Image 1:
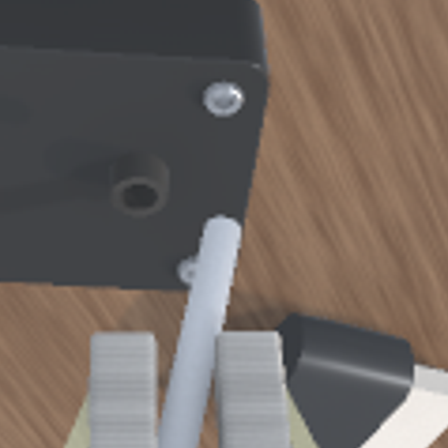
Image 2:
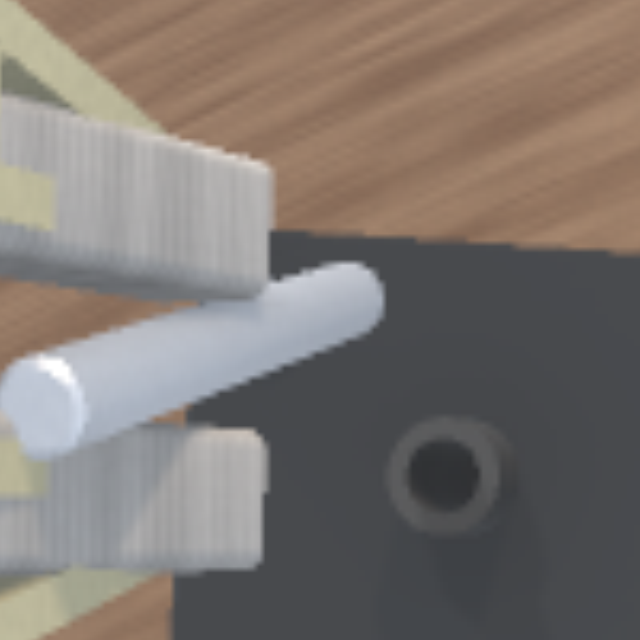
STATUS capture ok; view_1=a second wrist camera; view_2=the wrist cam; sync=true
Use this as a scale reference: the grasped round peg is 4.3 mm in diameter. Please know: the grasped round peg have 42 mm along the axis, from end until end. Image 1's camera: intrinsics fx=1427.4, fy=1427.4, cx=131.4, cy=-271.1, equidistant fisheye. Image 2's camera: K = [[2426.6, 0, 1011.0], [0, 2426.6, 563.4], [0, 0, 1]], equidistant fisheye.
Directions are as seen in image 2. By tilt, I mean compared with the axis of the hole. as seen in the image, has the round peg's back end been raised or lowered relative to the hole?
it's been lowered.
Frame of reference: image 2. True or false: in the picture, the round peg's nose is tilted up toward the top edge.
True
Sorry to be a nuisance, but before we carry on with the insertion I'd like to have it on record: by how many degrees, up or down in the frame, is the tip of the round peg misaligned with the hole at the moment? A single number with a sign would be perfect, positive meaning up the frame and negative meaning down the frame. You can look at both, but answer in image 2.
+11°
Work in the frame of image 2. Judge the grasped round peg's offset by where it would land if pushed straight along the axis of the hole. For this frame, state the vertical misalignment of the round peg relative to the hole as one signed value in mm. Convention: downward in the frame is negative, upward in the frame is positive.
+9.2 mm
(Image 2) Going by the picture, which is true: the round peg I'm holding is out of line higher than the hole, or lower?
higher
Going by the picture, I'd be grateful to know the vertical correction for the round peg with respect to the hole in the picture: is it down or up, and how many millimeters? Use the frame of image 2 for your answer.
Down, 9.2 mm
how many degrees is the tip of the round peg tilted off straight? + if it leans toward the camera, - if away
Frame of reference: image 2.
-3°
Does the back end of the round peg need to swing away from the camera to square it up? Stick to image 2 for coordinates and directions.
Yes
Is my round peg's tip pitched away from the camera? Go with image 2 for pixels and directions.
Yes.
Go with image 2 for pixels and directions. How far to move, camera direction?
4.8 mm toward the camera.
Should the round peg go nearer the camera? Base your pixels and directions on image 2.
Yes
